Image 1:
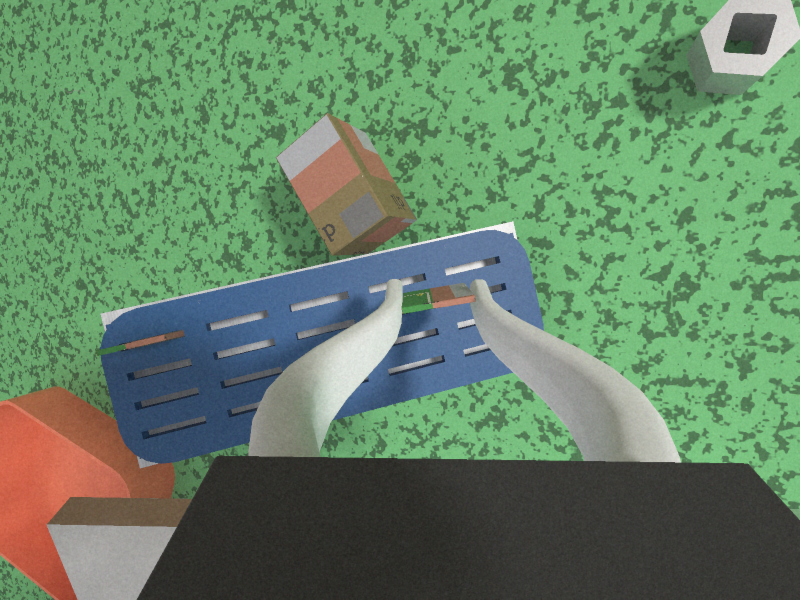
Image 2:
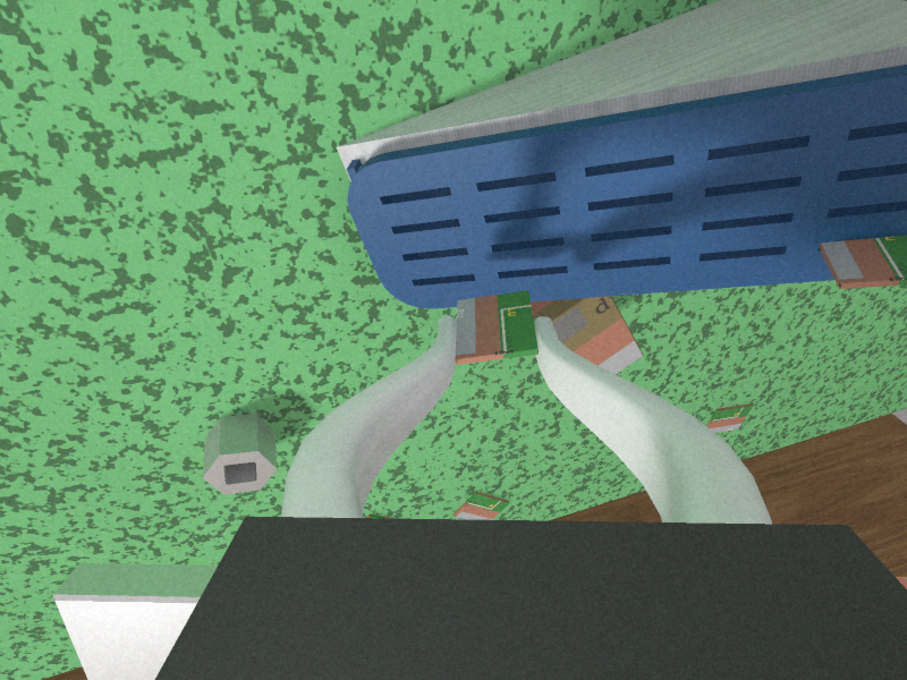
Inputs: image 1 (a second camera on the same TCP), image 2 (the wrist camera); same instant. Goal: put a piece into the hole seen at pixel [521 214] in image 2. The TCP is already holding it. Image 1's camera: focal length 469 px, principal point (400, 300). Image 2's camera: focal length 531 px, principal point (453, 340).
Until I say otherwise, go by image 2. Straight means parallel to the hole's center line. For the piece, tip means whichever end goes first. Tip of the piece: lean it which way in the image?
Right
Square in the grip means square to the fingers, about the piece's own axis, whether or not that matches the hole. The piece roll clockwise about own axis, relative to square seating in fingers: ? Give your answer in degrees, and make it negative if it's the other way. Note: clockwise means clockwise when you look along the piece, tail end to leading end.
-10
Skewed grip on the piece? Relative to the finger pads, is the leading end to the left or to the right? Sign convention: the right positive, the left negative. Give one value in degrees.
0
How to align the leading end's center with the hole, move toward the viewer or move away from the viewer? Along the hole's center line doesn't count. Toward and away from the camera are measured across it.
toward
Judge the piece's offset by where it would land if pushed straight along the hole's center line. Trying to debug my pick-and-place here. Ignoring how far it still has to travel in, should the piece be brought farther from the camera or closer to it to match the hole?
Closer
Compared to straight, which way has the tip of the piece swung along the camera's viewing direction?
Away from the camera
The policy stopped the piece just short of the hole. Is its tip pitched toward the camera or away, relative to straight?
Its tip is pitched away from the camera.
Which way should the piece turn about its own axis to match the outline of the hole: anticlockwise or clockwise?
anticlockwise
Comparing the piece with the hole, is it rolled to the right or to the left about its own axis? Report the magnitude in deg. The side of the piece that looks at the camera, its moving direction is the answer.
3 deg right
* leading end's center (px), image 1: (434, 290)
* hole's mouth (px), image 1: (410, 338)
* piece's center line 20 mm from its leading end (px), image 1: (436, 298)
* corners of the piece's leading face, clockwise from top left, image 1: (403, 292), (464, 282), (464, 287), (404, 297)
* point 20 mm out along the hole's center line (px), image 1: (418, 342)
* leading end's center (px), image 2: (493, 297)
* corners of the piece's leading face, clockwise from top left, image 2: (457, 300), (528, 289), (529, 295), (458, 305)
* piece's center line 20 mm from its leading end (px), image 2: (495, 332)
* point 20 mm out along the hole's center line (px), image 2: (515, 251)
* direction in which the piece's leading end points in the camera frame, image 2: [0.03, -0.60, 0.80]
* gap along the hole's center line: 19.4 mm
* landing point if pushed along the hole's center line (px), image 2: (499, 262)
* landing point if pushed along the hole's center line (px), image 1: (425, 290)
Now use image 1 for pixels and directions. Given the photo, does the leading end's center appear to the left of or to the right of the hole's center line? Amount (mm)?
6.4 mm right
